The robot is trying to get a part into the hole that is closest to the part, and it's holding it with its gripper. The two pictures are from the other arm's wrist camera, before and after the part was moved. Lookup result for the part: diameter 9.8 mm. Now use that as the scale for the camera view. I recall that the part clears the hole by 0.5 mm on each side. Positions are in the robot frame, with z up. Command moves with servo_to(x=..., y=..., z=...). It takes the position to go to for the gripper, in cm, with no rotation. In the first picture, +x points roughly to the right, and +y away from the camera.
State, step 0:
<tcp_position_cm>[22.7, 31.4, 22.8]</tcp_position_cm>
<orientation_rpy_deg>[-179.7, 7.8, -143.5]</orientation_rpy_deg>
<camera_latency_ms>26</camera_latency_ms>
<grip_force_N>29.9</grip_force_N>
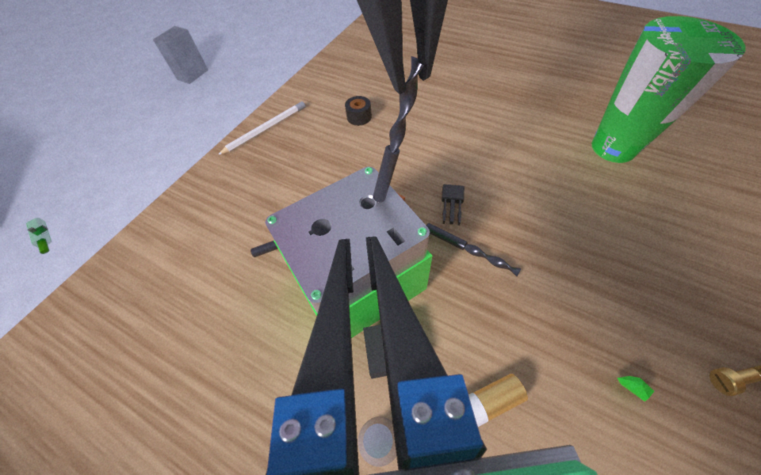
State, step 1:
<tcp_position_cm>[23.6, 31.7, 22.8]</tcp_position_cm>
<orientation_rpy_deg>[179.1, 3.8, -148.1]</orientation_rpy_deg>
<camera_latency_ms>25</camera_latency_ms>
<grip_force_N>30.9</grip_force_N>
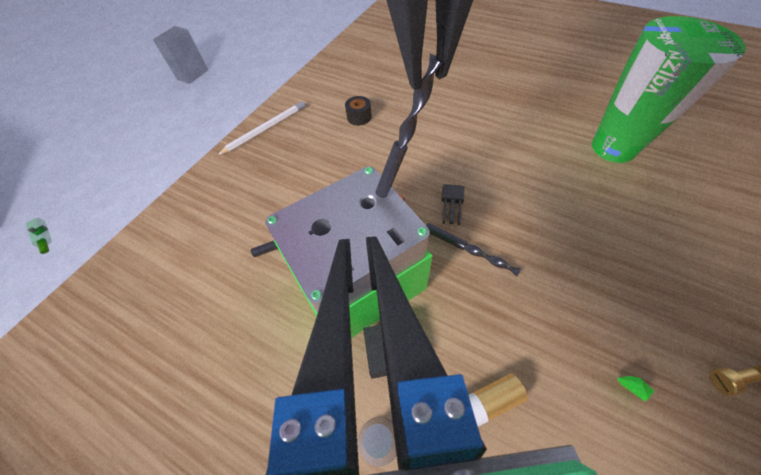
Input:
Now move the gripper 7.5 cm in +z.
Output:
servo_to(x=23.6, y=31.7, z=30.3)
